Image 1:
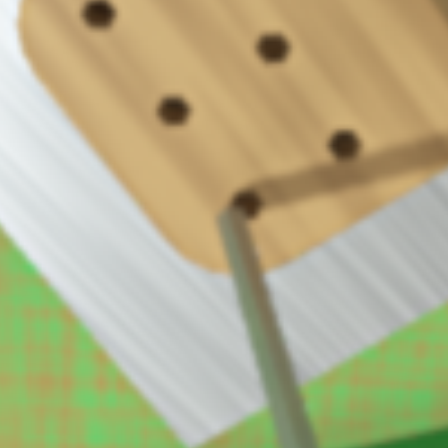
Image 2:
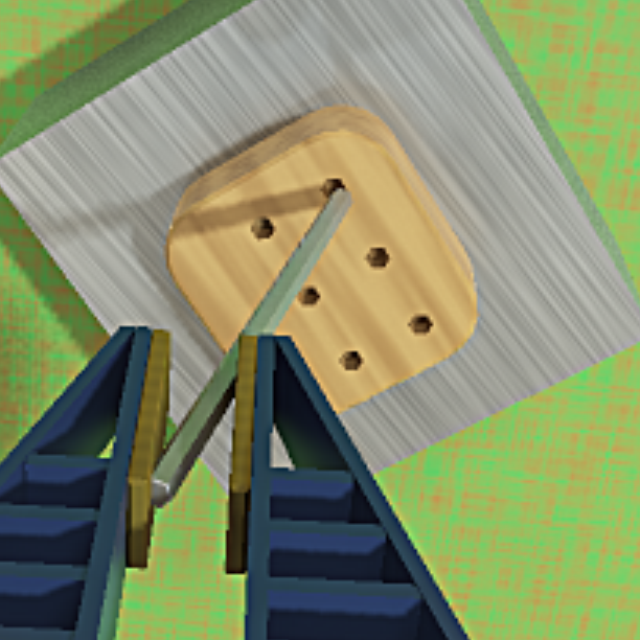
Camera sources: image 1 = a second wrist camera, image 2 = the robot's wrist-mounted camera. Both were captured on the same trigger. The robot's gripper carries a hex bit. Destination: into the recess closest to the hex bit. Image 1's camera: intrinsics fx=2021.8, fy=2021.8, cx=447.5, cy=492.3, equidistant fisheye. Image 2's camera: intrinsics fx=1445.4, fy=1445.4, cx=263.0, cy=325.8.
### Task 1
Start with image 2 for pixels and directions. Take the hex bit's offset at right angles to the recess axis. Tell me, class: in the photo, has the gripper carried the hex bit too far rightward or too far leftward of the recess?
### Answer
It has carried it too far rightward.

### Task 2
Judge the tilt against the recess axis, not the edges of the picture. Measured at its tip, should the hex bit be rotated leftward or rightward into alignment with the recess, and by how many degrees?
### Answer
Leftward, 11°

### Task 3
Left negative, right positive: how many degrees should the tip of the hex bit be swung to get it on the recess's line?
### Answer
-11°
